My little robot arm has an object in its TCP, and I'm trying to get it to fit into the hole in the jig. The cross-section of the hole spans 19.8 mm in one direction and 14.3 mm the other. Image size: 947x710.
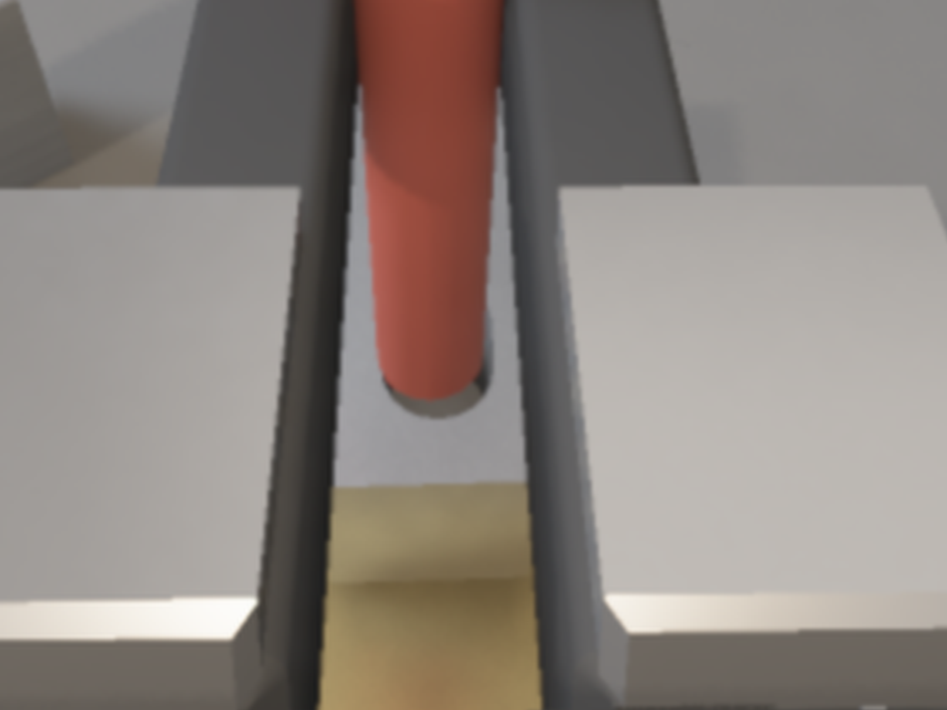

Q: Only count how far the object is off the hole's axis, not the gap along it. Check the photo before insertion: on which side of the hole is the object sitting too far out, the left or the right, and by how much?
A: The left, 0.8 mm
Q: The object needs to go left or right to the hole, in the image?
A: Right
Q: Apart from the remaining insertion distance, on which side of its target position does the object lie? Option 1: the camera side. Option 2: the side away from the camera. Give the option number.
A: 1
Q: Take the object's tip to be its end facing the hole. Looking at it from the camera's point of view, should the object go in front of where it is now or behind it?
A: behind
